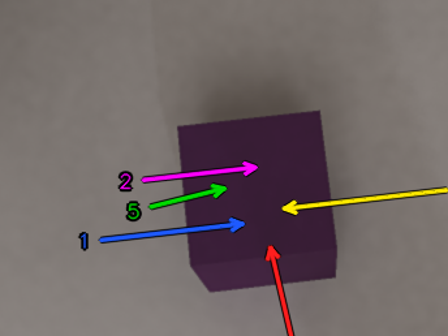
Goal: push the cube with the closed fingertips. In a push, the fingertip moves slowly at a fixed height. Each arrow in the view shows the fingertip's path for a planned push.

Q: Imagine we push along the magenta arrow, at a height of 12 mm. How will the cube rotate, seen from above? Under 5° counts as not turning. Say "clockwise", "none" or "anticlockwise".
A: clockwise
